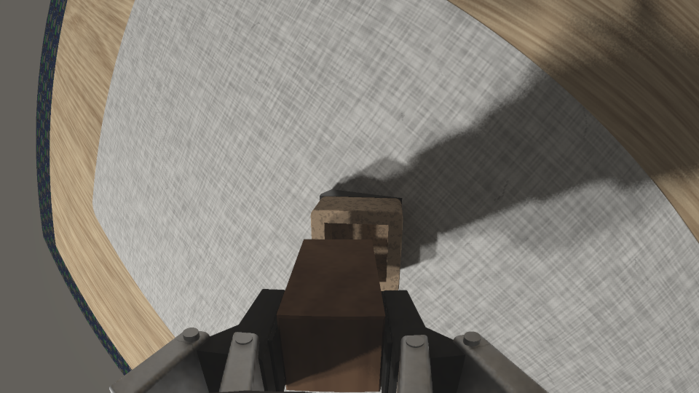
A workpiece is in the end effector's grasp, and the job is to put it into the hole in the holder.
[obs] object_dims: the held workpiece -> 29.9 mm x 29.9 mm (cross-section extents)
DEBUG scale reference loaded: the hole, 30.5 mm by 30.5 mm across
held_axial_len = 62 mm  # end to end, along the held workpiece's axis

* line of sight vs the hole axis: 25 degrees
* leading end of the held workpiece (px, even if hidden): [338, 269]
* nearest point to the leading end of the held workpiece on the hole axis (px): [353, 265]
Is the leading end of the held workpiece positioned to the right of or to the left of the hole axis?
left
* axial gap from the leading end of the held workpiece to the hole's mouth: 13.6 mm
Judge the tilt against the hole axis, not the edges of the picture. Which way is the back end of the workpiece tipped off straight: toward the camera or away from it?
The back end is tipped toward the camera.
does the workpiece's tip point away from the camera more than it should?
yes
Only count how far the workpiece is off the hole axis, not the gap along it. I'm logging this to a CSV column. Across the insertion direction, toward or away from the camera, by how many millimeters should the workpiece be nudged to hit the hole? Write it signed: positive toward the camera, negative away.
3.9
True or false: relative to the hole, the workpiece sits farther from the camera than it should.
True
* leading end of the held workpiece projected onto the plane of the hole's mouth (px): [342, 257]
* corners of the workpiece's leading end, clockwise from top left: [305, 240], [370, 240], [368, 296], [308, 296]
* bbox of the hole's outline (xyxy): [324, 222, 388, 282]
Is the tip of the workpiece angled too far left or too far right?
Too far left
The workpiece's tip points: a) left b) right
a
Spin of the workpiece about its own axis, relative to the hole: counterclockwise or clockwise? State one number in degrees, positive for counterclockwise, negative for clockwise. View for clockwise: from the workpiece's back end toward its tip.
0
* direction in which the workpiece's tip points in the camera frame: [0.00, -0.23, 0.97]
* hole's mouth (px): [356, 253]
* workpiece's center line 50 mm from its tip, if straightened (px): [316, 338]
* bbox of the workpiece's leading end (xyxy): [305, 240, 370, 296]
